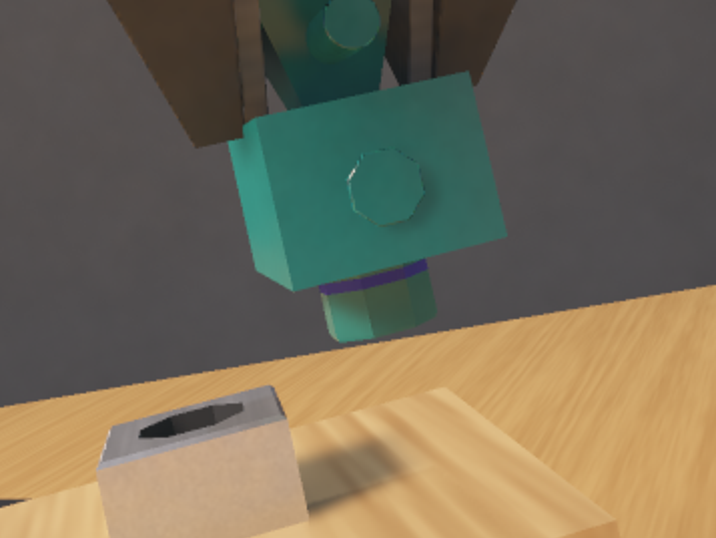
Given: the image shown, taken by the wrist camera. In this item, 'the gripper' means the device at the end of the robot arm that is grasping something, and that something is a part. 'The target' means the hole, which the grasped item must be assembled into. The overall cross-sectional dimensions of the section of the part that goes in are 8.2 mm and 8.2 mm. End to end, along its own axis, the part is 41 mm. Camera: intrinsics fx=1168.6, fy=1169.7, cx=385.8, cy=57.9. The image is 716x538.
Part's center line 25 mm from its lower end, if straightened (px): (314, 20)
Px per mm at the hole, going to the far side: 2.6
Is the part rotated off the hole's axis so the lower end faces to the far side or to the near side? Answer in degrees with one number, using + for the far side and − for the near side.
0.0
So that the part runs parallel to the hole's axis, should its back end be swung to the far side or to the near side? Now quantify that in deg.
0.0°
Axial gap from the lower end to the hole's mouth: 4 mm
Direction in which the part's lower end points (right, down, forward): [0.22, 0.97, -0.07]
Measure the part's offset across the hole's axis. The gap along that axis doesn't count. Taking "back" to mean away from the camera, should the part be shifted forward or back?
back
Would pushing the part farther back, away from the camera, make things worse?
No
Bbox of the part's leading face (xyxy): [334, 313, 434, 341]
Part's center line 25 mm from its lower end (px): (314, 20)
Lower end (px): (384, 327)
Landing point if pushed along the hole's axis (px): (395, 378)
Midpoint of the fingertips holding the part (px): (317, 67)
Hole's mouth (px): (191, 420)
